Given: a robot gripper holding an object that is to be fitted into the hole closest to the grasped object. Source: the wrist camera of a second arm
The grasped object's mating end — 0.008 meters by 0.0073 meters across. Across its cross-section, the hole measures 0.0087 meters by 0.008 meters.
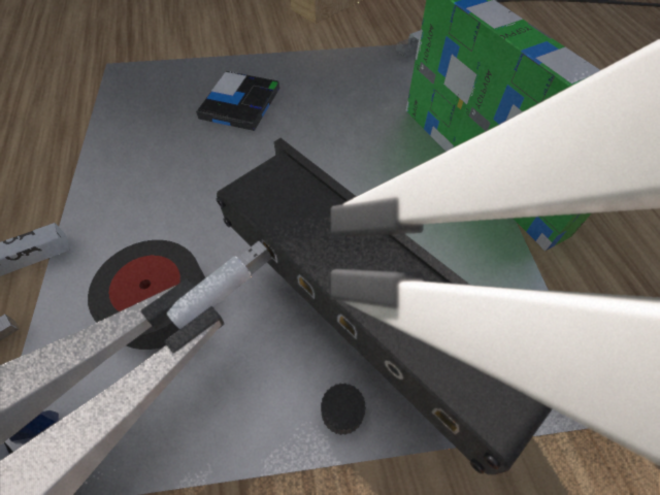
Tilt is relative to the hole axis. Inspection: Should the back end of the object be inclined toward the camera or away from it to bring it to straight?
The back end should be inclined 6° toward the camera.
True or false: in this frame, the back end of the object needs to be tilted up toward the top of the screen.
True
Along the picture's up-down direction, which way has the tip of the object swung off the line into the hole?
Upward
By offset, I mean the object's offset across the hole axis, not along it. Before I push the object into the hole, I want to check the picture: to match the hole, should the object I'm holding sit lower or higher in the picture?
lower
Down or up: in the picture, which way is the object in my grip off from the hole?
up
